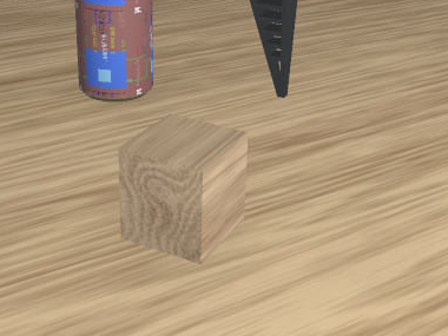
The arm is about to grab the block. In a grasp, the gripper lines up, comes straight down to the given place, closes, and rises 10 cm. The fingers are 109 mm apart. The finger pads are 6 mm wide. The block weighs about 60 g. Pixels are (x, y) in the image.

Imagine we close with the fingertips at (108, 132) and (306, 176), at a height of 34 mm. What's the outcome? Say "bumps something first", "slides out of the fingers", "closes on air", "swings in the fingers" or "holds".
holds
